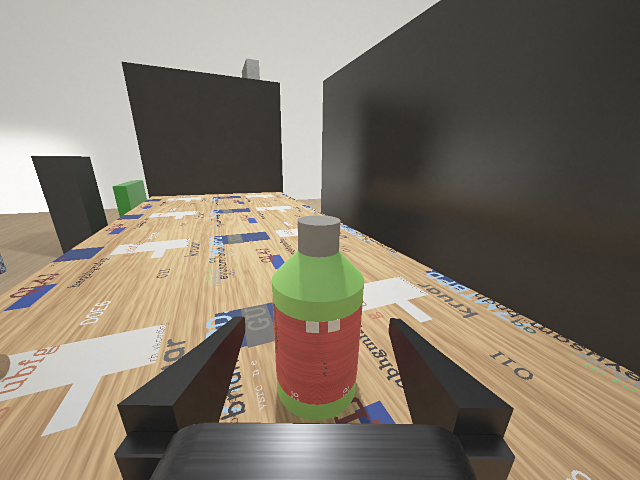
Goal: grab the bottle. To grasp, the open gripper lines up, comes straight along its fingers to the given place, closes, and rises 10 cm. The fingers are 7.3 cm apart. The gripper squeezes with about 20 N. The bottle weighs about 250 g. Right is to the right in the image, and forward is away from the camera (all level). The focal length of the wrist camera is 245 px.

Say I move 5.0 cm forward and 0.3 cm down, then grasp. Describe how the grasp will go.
It's held firmly, and lifts cleanly.

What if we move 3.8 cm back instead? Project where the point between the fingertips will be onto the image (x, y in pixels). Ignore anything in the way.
(316, 391)
